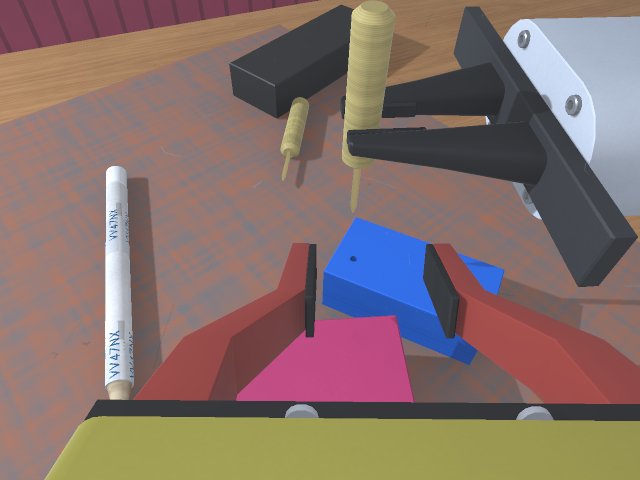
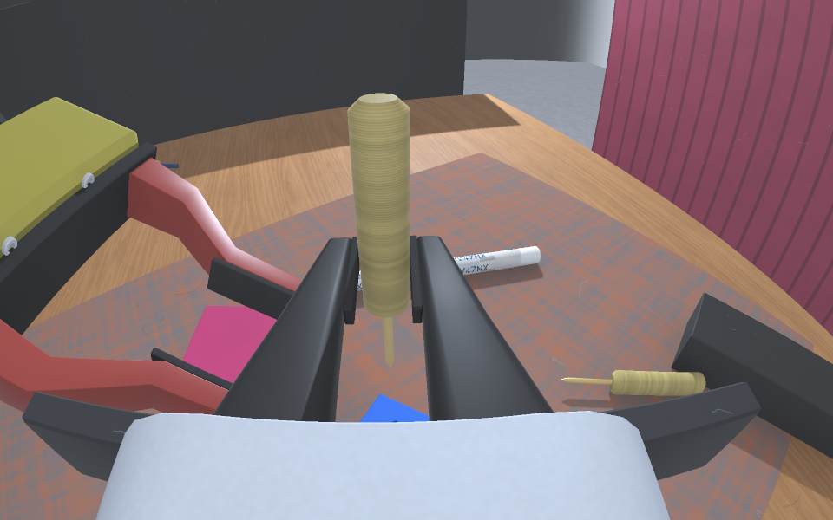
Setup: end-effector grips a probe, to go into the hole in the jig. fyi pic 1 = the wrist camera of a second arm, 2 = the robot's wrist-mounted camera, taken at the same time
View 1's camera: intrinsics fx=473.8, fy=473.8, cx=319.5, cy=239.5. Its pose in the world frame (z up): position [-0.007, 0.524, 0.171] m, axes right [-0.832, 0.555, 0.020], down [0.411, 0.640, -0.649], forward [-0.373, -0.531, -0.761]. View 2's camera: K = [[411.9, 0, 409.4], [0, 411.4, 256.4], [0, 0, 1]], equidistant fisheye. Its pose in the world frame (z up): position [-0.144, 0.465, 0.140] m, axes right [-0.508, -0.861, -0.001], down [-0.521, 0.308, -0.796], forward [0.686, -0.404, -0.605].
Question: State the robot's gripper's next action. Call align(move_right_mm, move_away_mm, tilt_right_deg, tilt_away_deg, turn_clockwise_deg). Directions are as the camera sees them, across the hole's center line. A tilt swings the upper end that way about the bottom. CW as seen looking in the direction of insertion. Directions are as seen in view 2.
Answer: align(0.5, -2.4, 0, 0, 0)
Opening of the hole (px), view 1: (353, 258)
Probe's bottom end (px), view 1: (352, 212)
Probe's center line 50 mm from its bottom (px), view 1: (366, 85)
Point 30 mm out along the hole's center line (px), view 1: (360, 205)
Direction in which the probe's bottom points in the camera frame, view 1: [-0.02, 0.65, 0.76]
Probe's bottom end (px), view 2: (390, 367)
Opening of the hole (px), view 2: (395, 424)
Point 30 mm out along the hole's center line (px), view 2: (392, 368)
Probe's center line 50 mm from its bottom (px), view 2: (382, 204)
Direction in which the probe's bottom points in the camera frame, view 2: [0.00, 0.80, 0.61]
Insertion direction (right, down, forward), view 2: [0.00, 0.80, 0.61]
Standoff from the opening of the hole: 27.1 mm
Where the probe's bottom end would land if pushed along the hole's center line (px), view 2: (393, 418)
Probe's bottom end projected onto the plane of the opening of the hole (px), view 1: (347, 260)
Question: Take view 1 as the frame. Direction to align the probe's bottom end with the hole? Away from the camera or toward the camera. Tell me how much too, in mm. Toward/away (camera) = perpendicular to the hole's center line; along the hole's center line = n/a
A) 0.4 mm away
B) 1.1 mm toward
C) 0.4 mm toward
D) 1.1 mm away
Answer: D
